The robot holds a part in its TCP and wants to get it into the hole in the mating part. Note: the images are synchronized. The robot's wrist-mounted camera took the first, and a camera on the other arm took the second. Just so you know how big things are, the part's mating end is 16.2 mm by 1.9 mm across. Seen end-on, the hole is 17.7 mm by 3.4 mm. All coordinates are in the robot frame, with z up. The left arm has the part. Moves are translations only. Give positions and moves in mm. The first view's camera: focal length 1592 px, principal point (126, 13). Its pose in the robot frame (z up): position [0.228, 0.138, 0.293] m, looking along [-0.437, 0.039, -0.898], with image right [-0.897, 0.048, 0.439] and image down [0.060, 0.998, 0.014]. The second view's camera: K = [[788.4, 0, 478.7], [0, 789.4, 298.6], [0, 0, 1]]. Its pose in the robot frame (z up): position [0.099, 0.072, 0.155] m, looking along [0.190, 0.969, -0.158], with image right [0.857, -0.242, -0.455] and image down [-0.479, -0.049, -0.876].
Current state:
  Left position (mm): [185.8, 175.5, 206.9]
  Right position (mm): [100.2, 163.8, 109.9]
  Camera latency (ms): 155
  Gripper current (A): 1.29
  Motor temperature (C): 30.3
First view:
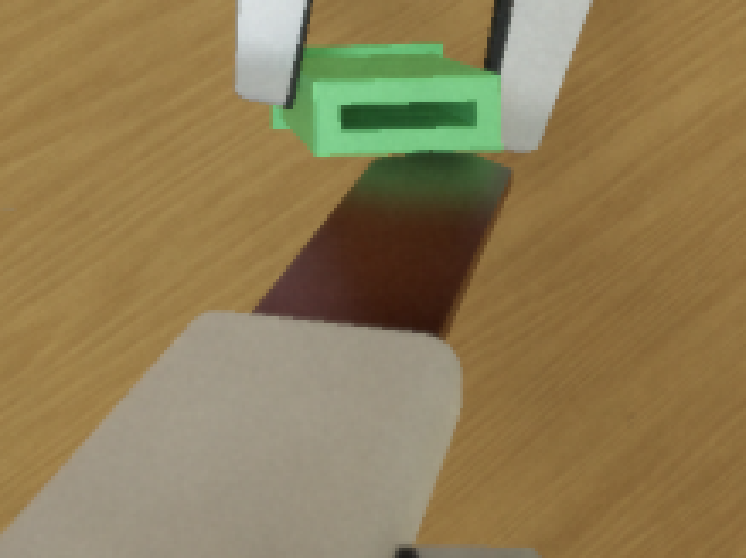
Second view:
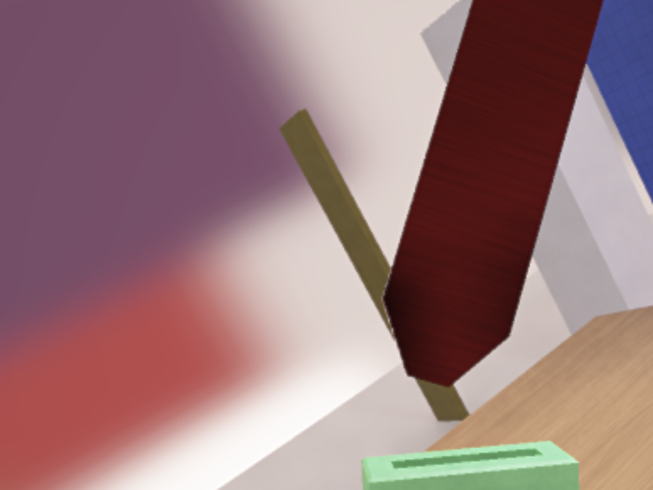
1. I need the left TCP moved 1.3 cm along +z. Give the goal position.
[185.8, 175.5, 219.9]
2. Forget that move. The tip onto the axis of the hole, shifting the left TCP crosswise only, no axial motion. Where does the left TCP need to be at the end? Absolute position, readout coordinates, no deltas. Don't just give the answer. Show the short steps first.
Now at [185.8, 175.5, 206.9]
Move by [3.3, -4.2, -1.6]
x: 185.8 + 3.3 = 189.1
y: 175.5 - 4.2 = 171.3
z: 206.9 - 1.6 = 205.3
=> [189.1, 171.3, 205.3]
